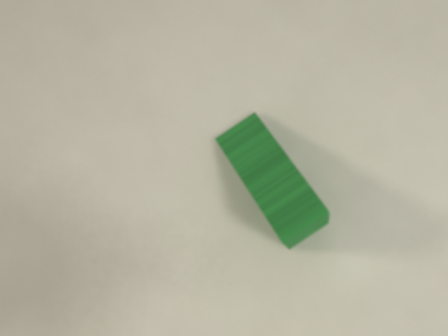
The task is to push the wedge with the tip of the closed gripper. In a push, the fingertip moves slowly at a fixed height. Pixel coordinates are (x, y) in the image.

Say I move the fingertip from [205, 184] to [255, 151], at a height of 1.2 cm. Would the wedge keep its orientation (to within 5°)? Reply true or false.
false
